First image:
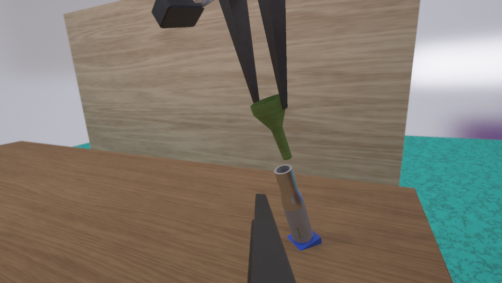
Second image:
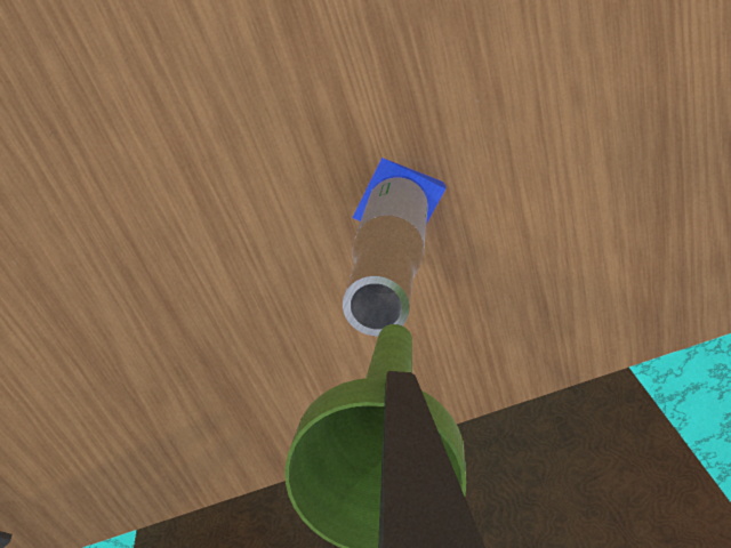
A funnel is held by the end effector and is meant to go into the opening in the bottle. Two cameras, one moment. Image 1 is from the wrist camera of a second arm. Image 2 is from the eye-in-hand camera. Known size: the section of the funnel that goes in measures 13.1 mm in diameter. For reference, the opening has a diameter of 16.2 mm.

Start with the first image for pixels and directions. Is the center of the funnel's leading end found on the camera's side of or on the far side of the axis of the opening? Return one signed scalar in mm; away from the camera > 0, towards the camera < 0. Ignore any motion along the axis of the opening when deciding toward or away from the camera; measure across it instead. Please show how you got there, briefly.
The first image: tip at (287, 157), opening at (282, 169)
The second image: tip at (395, 340), opening at (375, 306)
Let g be the gap along the axis, d the offset away from the first image's camera, and s the offset to the right in the first image
s ≈ 8.5 mm
In the first image it looks 10.6 mm out along the axis: 0.88 g + 0.47 d - 0.01 s = 10.6
In the second image it looks 8.6 mm out along the axis: 0.47 g - 0.68 d + 0.56 s = 8.6
Solving: g = 11.1 mm, d = 2.0 mm
Final answer: +2.0
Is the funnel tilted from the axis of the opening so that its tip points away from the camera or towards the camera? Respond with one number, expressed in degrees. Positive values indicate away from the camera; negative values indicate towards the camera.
-4
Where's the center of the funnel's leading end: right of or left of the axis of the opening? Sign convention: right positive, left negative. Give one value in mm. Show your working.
Tip at (287, 157), opening at (282, 169)
Gap along the axis ≈ 11.0 mm
Pushed straight in, it lands at (289, 166)
Its miss has a component of 7.5 px right
Scale that way ≈ 0.88 px/mm
Offset = 7.5 / 0.88 = 8.5 mm
Final answer: +8.5
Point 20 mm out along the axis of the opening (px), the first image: (278, 153)
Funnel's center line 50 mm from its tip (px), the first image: (272, 117)
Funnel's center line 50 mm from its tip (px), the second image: (381, 430)
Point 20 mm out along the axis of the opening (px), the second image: (368, 338)
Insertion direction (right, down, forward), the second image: [0.11, -0.41, 0.90]
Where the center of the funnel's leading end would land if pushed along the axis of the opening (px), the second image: (397, 322)
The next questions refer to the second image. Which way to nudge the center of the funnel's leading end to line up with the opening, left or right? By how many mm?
Left, 7.7 mm
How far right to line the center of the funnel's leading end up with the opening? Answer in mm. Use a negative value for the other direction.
-7.7
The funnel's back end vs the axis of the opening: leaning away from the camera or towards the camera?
Towards
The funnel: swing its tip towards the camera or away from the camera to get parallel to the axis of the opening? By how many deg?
Towards, 5°
